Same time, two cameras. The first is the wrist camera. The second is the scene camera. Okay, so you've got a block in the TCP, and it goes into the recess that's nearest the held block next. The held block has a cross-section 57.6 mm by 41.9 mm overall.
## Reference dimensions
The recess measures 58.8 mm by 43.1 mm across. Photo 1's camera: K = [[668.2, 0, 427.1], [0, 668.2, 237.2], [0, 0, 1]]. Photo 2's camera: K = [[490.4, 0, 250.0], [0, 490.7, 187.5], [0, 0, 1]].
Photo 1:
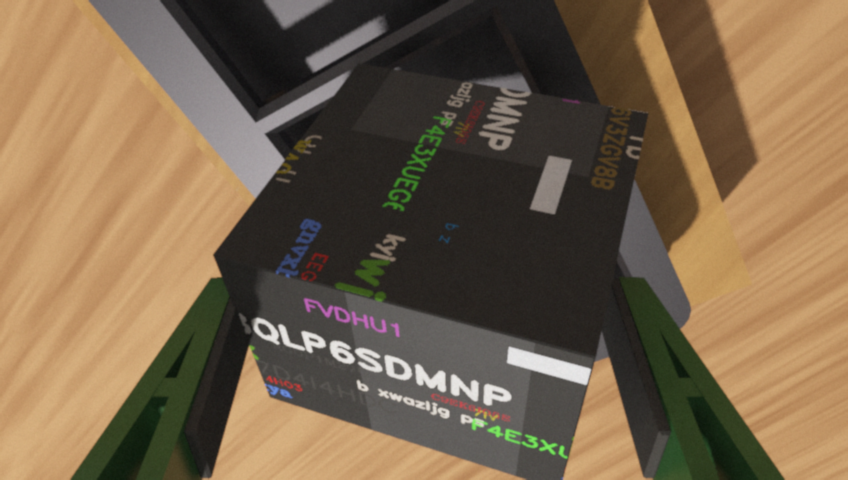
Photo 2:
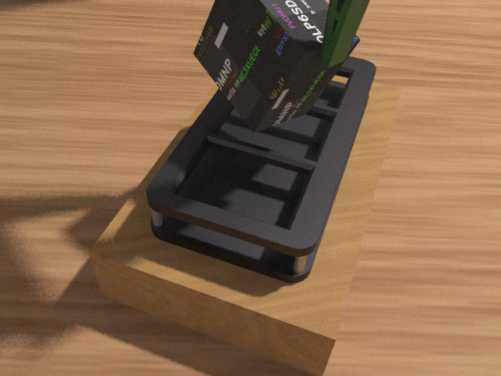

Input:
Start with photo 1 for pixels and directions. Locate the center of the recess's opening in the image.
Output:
(424, 153)
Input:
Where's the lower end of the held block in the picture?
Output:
(491, 168)
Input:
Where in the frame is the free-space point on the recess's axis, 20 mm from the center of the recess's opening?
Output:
(422, 196)
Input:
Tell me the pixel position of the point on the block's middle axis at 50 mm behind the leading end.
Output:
(410, 355)
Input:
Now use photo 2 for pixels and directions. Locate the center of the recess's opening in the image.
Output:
(275, 121)
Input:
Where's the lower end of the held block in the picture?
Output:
(250, 84)
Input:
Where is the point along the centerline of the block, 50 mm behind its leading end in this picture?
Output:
(291, 12)
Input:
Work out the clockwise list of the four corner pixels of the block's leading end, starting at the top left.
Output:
(192, 54), (248, 43), (306, 114), (253, 133)
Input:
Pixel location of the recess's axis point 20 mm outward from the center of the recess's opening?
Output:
(278, 93)
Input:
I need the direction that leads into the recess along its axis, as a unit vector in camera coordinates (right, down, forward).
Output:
[-0.05, 0.69, 0.72]
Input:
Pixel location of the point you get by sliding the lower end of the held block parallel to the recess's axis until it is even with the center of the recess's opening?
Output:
(248, 113)
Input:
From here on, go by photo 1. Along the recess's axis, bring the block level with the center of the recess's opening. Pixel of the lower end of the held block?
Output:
(486, 126)
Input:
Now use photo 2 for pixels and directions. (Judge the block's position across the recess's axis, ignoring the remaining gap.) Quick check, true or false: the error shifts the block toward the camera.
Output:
False
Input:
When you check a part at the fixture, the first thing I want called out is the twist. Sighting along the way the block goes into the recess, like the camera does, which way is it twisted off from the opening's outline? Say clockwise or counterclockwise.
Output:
clockwise
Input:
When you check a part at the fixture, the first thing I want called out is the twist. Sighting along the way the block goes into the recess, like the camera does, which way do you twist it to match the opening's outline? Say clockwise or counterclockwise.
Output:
counterclockwise
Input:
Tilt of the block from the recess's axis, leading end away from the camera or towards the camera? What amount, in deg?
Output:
Away, 6°
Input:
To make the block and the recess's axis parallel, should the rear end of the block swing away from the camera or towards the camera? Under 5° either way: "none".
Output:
Away
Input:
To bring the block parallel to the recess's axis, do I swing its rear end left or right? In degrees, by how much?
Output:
Left, 21°
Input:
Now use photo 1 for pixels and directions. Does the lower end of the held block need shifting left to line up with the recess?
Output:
Yes
